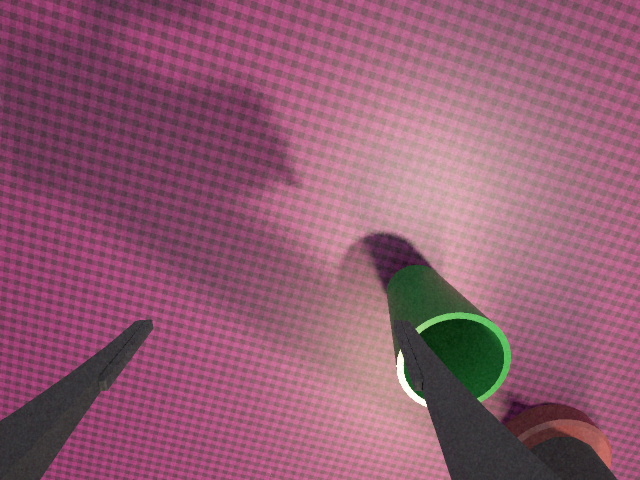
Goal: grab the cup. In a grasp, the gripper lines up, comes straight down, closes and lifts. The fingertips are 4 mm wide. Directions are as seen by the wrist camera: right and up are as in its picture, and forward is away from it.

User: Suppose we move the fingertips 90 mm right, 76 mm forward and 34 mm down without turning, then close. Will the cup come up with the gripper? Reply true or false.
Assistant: true

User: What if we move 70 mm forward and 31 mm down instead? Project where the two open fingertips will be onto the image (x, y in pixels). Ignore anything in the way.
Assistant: [205, 354] and [370, 354]

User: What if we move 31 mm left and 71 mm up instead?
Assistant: [69, 132] and [309, 133]
